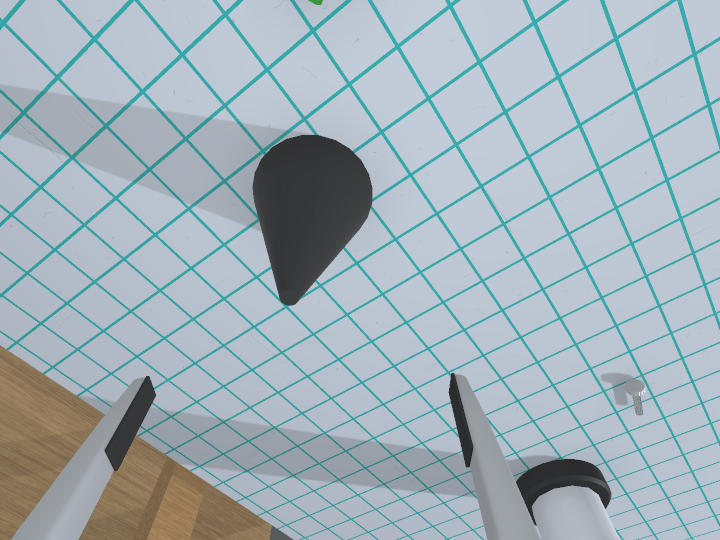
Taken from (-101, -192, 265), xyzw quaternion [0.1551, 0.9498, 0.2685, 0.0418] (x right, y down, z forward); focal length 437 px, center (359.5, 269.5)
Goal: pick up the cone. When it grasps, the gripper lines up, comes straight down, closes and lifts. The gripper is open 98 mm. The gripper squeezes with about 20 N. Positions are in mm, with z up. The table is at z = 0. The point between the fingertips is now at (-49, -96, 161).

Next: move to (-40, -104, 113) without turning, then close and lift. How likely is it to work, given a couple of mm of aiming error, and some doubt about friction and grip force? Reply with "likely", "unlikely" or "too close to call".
too close to call

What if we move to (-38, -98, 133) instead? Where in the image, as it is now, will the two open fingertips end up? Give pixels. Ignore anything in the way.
(157, 333) and (409, 331)

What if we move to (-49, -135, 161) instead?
(79, 294) and (420, 291)

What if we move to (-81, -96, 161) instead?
(242, 361) and (550, 358)

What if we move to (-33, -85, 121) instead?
(173, 342) and (402, 339)
